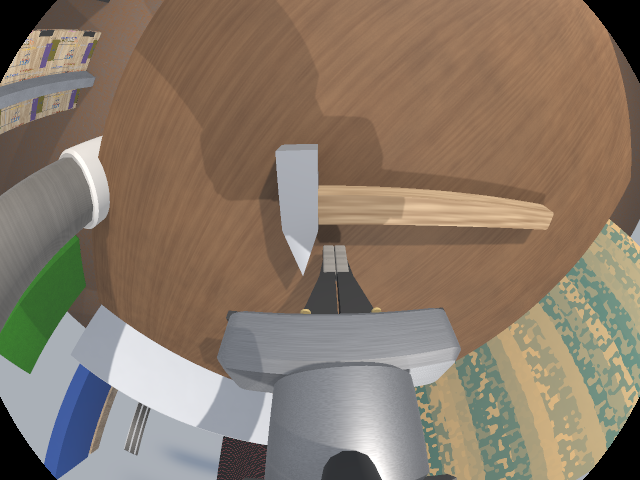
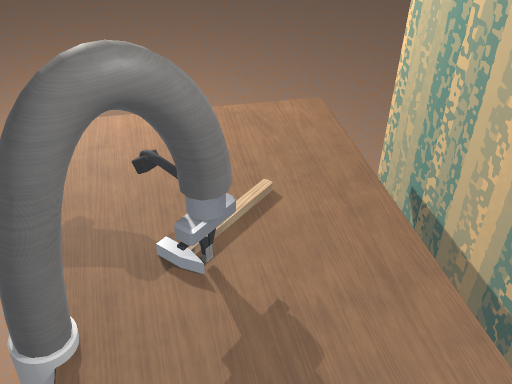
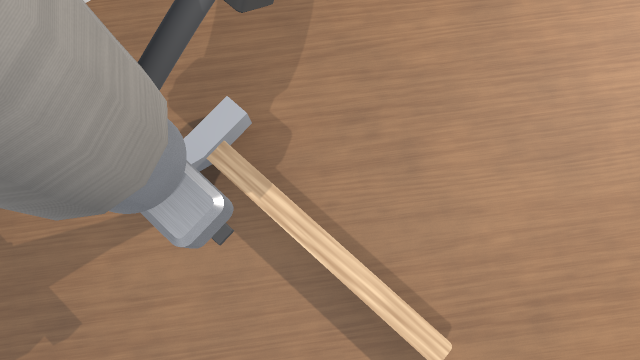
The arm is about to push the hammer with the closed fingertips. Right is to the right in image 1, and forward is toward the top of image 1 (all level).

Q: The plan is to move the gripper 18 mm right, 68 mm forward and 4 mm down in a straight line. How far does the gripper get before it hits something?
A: About 24 mm
